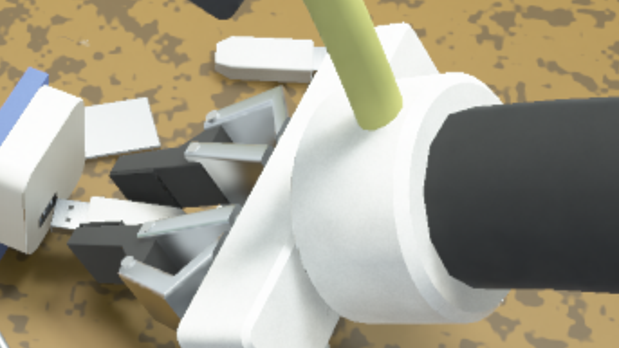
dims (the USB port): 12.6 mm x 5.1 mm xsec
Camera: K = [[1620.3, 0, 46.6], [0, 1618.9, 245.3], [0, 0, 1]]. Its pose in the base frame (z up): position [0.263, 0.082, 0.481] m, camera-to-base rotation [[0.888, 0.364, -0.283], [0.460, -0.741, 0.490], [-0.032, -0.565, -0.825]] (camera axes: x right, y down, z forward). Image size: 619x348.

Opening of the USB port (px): (48, 210)
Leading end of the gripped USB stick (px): (53, 215)
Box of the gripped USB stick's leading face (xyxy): [50, 197, 57, 233]
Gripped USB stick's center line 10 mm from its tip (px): (82, 219)
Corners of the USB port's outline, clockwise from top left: (56, 192), (56, 201), (39, 227), (39, 219)
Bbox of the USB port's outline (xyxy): [39, 192, 56, 227]
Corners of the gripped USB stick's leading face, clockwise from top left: (56, 197), (57, 205), (50, 233), (50, 225)
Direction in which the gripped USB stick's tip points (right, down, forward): [-0.98, -0.14, 0.14]
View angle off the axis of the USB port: 73 deg
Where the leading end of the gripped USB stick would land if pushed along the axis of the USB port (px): (49, 213)
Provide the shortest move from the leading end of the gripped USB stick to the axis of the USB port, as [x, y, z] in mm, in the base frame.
[0.0, -0.7, 3.0]
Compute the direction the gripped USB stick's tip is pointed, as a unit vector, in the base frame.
[-0.96, -0.28, -0.01]
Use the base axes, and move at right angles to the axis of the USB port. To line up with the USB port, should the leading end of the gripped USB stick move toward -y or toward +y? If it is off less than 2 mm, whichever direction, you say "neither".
neither
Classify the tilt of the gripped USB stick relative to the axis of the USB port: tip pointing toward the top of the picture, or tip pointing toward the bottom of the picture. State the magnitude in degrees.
14 deg down
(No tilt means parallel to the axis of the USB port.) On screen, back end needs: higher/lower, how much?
Lower, 14°
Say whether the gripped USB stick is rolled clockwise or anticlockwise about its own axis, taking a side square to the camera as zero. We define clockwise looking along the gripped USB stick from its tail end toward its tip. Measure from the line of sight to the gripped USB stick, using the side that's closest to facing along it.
Clockwise
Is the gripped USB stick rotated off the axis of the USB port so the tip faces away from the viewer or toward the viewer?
Toward
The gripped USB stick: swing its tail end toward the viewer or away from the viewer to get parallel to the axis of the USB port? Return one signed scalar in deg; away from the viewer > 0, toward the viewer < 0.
-8
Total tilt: 16 deg
